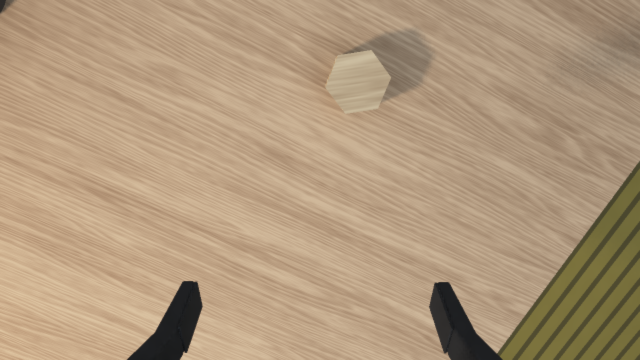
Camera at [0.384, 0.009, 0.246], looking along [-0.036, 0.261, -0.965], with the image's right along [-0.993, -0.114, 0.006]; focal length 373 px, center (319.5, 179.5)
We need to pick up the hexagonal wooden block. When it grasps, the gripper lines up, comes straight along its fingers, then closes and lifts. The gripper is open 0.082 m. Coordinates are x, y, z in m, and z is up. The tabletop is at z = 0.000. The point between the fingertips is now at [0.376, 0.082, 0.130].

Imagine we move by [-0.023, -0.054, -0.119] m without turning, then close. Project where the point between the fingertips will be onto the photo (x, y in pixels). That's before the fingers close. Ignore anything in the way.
[362, 116]

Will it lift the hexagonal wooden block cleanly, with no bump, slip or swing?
No
